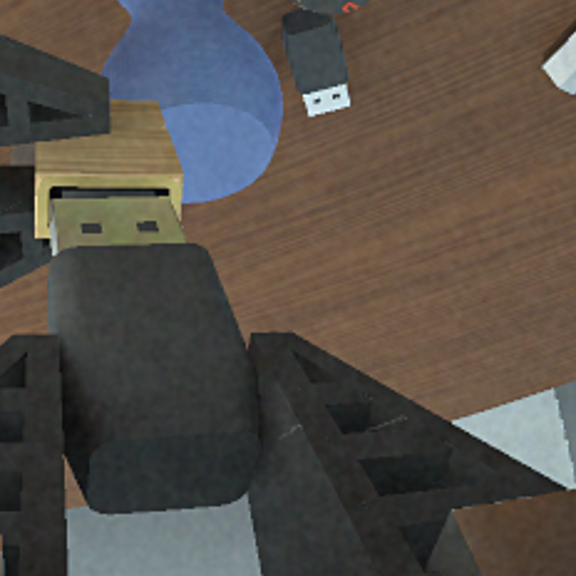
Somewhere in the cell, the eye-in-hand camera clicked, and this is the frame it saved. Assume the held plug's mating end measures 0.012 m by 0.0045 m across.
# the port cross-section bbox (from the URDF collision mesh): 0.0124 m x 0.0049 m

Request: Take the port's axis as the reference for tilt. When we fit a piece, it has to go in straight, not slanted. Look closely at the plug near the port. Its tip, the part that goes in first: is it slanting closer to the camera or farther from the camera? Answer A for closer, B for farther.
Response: A

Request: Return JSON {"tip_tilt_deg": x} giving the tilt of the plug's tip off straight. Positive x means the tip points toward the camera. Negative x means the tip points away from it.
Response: {"tip_tilt_deg": 5}

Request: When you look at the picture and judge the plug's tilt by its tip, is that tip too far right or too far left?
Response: The tip is too far left.
